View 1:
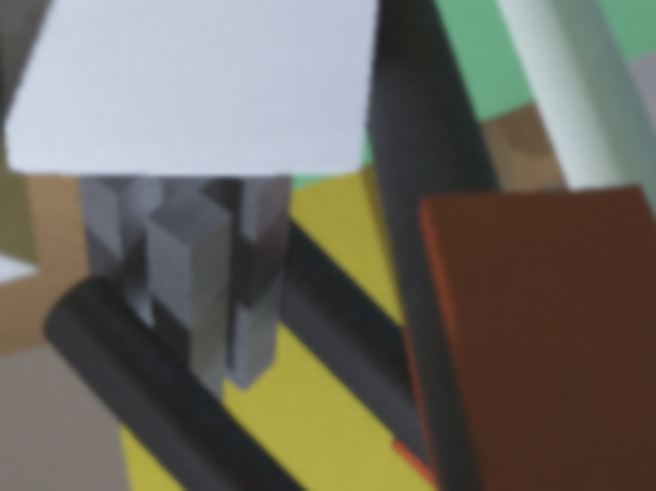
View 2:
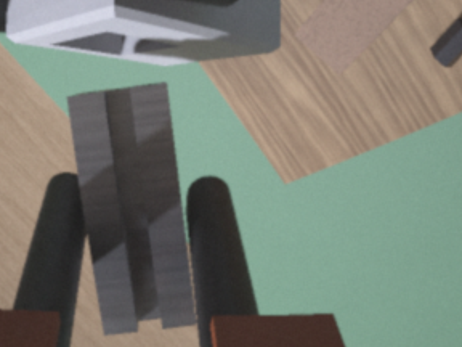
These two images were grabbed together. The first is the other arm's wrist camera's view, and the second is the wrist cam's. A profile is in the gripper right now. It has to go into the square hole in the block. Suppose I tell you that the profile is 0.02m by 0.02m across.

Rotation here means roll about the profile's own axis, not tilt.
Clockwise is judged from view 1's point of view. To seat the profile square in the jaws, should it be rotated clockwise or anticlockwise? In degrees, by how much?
1° anticlockwise
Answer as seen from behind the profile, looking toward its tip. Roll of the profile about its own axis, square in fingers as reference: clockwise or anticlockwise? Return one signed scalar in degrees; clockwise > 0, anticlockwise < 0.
-1
